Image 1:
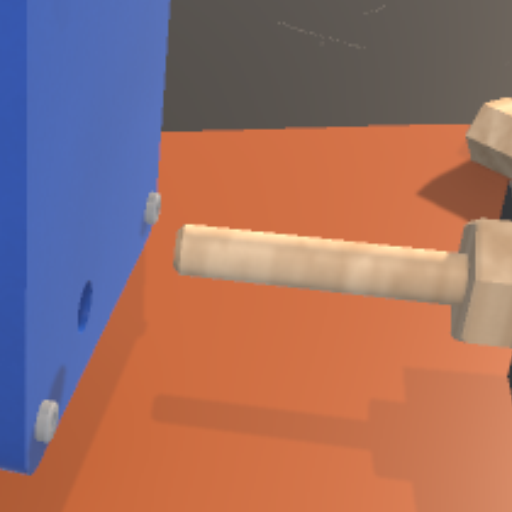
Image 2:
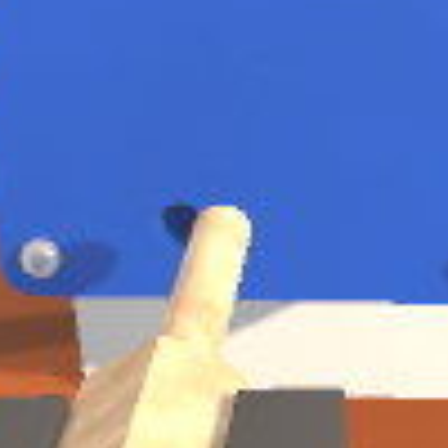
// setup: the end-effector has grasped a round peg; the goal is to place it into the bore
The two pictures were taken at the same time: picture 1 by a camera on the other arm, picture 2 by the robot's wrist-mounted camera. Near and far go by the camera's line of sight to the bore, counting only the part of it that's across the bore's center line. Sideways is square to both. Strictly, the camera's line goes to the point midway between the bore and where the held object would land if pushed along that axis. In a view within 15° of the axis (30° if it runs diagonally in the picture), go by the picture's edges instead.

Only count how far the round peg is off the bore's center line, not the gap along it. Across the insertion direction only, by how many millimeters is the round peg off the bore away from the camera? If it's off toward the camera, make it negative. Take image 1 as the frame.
+3.6 mm
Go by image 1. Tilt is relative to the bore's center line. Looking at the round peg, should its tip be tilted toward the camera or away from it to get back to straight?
away
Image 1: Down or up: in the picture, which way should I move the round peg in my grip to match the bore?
down
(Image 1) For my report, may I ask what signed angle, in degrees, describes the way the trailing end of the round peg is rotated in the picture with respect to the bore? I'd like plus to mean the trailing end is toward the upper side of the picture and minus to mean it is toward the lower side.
+3°
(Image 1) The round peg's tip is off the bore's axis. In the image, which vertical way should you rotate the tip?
Up
